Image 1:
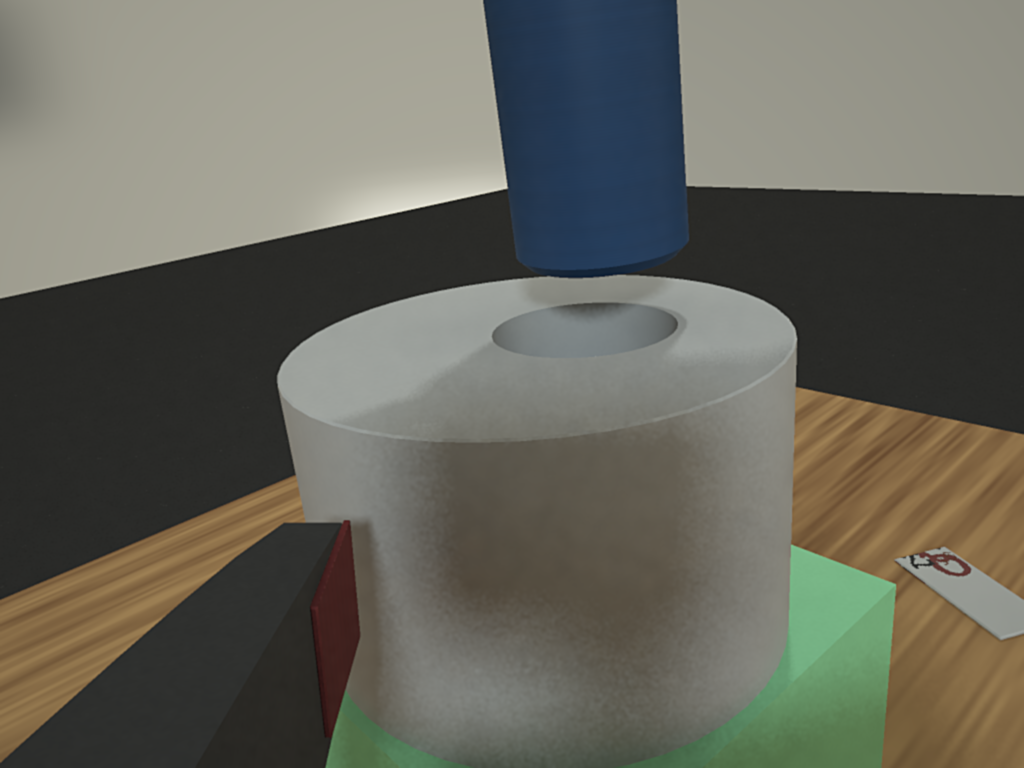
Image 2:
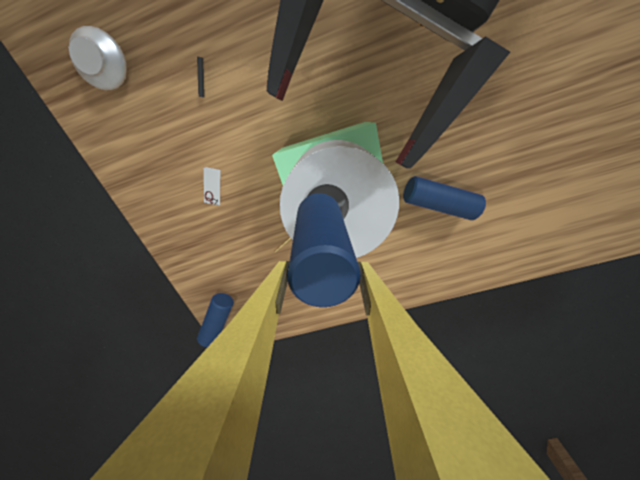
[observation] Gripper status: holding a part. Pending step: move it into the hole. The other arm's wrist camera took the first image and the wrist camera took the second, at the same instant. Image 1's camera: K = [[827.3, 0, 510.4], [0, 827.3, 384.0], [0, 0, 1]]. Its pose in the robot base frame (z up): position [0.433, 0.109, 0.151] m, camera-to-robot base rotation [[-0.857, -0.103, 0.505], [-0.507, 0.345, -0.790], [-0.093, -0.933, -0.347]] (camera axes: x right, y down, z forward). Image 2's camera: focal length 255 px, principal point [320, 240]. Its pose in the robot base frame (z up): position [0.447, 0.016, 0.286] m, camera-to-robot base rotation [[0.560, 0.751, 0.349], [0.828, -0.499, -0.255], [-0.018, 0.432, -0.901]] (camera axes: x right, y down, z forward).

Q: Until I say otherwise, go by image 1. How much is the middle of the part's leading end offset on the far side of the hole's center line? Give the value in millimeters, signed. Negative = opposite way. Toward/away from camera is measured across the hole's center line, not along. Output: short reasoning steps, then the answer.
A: Image 1: tip at [602, 256], hole at [583, 327]
Image 2: tip at [318, 213], hole at [326, 206]
Let g be the gap along the axis, d the offset away from image 1's camera, and s the offset to the right in image 1
s ≈ 4.0 mm
In image 1 it looks 12.0 mm out along the axis: 0.96 g + 0.29 d = 12.0
In image 2 it looks 5.0 mm out along the axis: 0.31 g + 0.81 d - 0.5 s = 5.0
Solving: g = 11.2 mm, d = 4.4 mm
Answer: 4.4
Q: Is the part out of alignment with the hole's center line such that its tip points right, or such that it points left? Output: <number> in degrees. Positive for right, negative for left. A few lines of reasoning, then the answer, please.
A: Tip at [602, 256]
30 mm back along its center line: [585, 74]
If it were straight, that would be at [592, 73]
The difference has a component of 6.6 px left
At about 6.28 px/mm, that's 6.6 / 6.28 = 1.1 mm
Its tail end leans asin(1.1 / 30) = 2° that way, so its tip points right
Answer: 2
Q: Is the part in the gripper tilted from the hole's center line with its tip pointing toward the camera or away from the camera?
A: Away
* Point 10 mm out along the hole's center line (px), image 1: [580, 271]
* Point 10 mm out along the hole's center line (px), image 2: [327, 210]
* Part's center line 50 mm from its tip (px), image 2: [321, 245]
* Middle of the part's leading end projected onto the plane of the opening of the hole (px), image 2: [319, 208]
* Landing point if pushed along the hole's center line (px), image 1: [605, 319]
